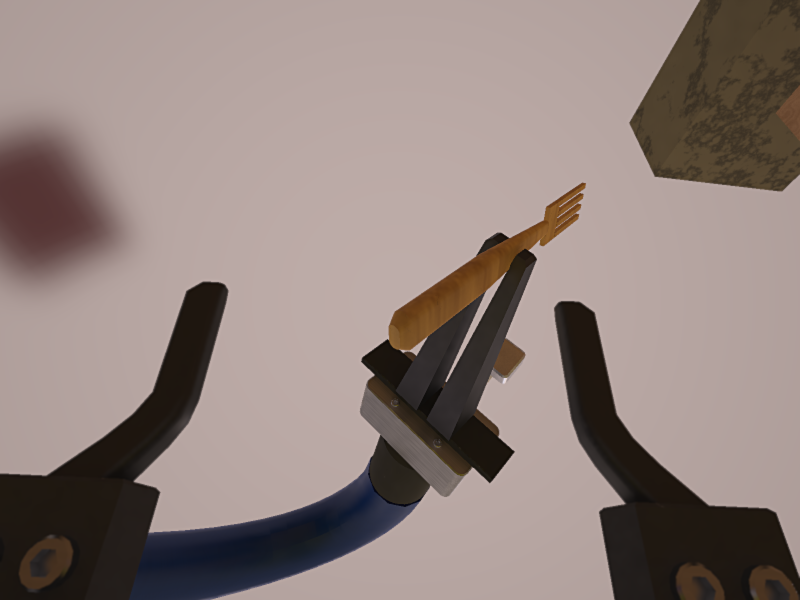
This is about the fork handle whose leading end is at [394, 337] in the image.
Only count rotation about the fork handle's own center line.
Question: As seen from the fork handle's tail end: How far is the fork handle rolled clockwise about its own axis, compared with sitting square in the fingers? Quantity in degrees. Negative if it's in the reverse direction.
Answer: +17
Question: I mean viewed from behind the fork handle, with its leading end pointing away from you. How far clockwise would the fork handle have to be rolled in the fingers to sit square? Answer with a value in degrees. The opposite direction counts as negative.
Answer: -17
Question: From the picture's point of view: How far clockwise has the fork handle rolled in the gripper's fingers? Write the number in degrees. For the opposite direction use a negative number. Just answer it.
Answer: -17
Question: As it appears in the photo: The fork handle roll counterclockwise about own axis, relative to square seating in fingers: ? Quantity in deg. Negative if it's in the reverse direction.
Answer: +17
